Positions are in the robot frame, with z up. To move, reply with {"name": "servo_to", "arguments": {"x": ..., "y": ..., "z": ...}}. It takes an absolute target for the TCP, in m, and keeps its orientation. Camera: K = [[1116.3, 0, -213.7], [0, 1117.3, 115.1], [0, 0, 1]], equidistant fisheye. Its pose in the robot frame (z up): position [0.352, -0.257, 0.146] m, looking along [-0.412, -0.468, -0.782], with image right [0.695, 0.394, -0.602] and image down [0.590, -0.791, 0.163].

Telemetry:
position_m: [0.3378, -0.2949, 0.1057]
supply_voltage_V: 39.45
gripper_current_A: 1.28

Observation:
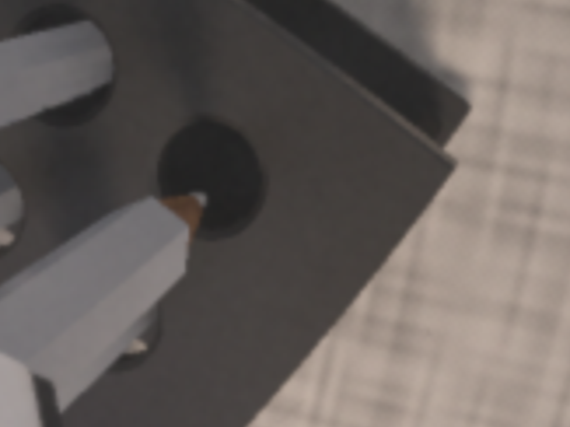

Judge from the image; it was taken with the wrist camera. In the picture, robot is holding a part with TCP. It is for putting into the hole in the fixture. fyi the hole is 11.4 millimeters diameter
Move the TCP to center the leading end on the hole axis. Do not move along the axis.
{"name": "servo_to", "arguments": {"x": 0.3366, "y": -0.2945, "z": 0.1057}}

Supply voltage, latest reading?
39.45 V

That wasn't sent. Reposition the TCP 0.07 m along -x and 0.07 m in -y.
{"name": "servo_to", "arguments": {"x": 0.2678, "y": -0.3649, "z": 0.1057}}
